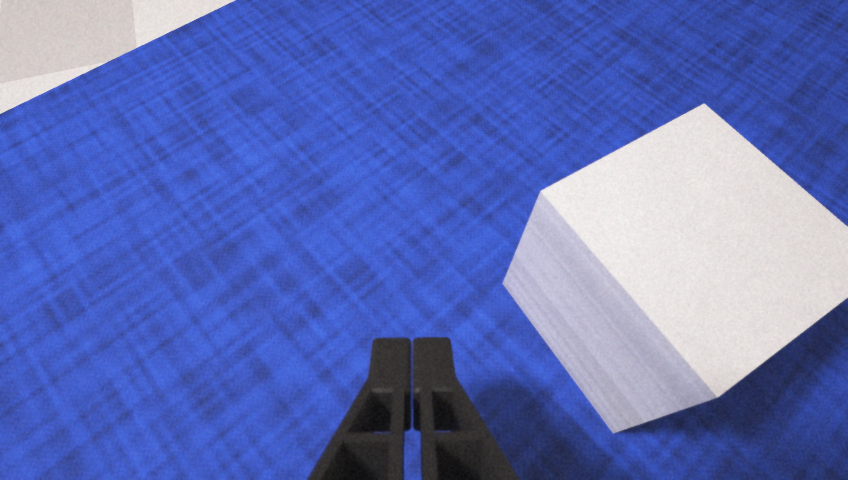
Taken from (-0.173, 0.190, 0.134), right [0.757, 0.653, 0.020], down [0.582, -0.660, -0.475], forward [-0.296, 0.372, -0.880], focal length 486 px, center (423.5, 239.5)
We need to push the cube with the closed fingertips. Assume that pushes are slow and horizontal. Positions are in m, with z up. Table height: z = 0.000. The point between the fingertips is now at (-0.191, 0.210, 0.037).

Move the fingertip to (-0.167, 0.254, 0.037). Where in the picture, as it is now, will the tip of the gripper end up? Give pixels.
(622, 275)

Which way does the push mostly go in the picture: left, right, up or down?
right

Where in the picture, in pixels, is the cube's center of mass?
(656, 275)

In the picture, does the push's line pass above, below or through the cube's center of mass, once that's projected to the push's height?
Through it

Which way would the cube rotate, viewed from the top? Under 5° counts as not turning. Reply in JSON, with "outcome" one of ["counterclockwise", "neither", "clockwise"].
{"outcome": "neither"}
